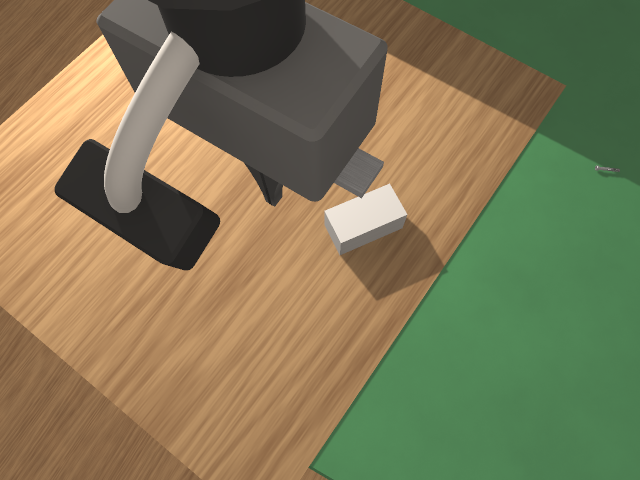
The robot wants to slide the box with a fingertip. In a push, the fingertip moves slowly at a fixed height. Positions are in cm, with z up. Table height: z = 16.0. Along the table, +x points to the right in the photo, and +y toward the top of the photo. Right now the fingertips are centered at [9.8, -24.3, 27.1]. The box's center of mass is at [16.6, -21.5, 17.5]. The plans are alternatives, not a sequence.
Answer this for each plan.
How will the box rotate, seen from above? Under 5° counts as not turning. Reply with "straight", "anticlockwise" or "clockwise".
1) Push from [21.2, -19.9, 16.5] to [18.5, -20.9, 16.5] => straight
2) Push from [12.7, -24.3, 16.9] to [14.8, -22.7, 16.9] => straight
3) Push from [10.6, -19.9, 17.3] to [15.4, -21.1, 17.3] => anticlockwise
